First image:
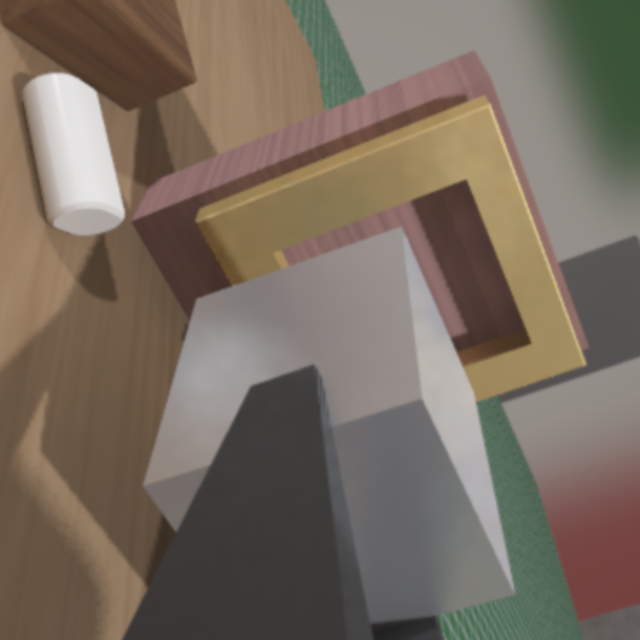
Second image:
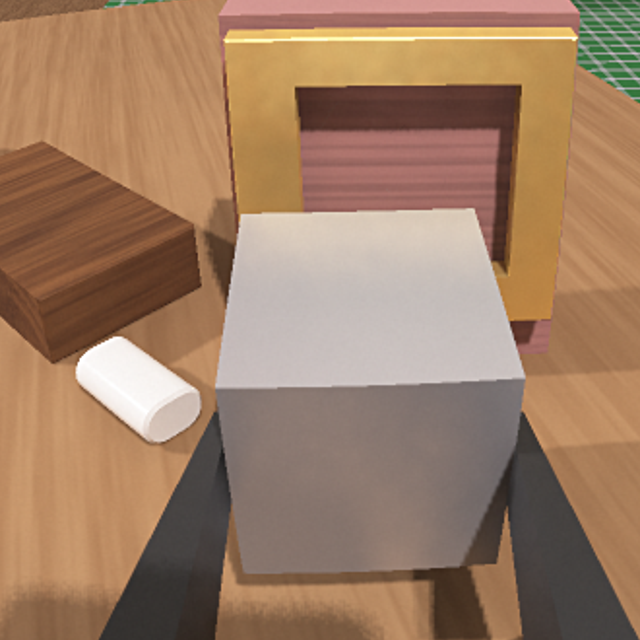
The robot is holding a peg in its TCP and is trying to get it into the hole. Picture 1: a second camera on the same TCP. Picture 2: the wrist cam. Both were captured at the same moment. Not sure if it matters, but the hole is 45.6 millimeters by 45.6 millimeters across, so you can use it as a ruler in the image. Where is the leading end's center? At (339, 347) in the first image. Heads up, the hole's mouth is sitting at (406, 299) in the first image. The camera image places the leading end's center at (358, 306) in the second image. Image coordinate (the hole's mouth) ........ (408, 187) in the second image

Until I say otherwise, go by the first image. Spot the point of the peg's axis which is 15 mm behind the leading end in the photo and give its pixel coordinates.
(338, 398)
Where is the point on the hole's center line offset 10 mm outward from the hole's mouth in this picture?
(409, 323)
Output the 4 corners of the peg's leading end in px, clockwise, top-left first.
(196, 299), (401, 226), (473, 392), (286, 450)
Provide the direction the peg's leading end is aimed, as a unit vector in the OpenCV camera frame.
[0.00, -0.46, 0.89]
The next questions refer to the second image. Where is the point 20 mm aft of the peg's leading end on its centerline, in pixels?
(363, 374)
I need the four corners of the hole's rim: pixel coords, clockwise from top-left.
(294, 86), (521, 84), (508, 277), (304, 280)
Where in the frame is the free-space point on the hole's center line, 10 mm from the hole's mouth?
(410, 210)
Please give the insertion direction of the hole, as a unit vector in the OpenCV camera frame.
[0.00, -0.41, 0.91]
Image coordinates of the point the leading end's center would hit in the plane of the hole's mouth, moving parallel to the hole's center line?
(359, 237)
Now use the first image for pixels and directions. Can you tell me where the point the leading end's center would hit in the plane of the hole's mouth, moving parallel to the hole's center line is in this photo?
(340, 281)
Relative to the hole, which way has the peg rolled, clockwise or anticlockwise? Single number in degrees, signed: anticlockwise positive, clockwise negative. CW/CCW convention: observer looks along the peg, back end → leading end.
-1
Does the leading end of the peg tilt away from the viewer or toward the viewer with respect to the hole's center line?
Toward
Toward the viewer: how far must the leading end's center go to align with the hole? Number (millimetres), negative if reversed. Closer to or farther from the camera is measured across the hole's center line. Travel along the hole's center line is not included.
-5.8
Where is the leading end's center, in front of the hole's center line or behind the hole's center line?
In front
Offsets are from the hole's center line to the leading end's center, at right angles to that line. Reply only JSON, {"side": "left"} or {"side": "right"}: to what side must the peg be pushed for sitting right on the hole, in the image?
{"side": "right"}
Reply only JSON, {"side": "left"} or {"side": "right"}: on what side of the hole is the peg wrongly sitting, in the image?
{"side": "left"}
